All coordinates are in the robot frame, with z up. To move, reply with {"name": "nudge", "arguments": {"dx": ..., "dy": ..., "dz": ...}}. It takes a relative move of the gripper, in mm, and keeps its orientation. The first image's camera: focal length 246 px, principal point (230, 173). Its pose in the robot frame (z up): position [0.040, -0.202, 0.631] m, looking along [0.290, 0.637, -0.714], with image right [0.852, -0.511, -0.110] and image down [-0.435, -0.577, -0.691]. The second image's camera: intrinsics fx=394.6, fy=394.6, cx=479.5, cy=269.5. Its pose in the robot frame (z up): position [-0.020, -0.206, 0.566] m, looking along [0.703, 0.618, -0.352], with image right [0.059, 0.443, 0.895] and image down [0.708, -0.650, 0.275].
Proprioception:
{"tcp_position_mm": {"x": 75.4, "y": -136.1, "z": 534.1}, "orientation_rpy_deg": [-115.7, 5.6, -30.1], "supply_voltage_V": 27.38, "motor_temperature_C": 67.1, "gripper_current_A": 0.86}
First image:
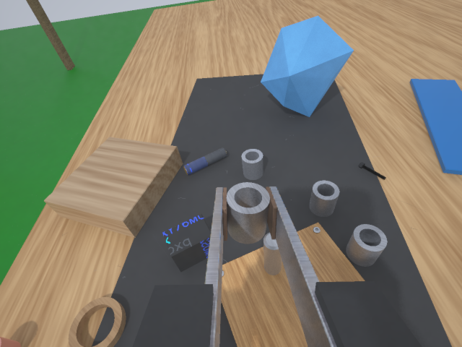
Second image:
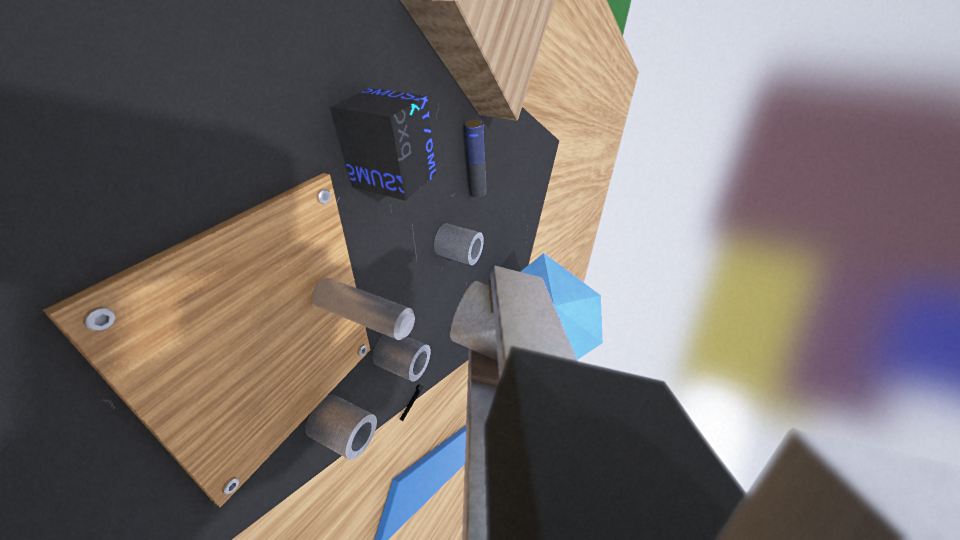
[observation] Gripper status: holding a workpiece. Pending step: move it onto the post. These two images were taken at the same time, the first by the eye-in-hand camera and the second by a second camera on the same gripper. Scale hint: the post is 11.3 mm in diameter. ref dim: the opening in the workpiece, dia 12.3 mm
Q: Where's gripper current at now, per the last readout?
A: 0.86 A

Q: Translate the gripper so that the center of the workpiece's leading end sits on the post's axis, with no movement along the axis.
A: {"name": "nudge", "arguments": {"dx": 14.2, "dy": -3.5, "dz": 0.0}}
